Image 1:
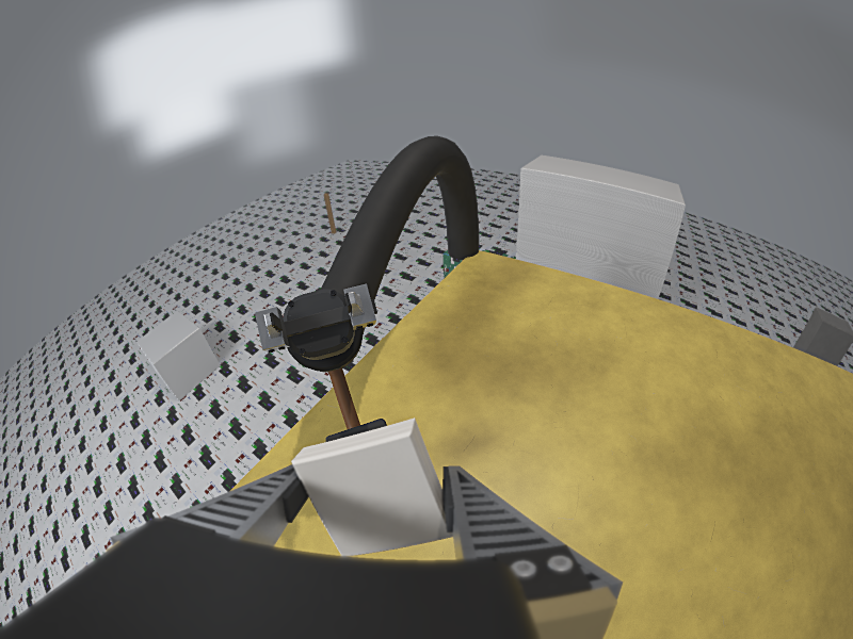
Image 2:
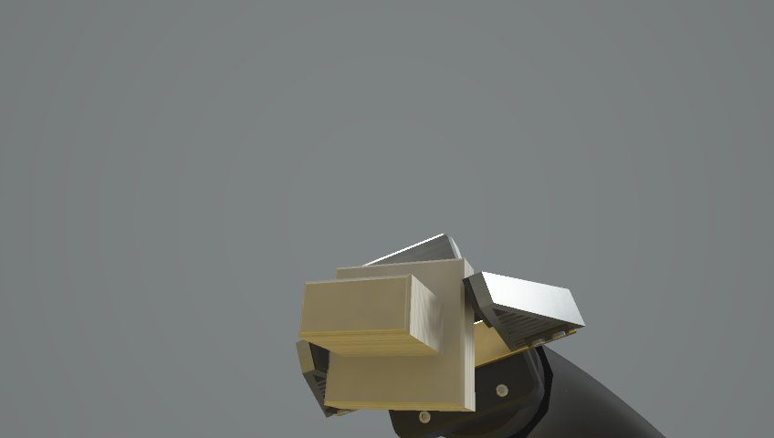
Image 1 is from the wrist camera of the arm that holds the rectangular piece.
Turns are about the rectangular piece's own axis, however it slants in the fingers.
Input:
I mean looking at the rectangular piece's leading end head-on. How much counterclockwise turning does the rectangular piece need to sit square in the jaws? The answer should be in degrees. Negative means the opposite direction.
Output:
+19
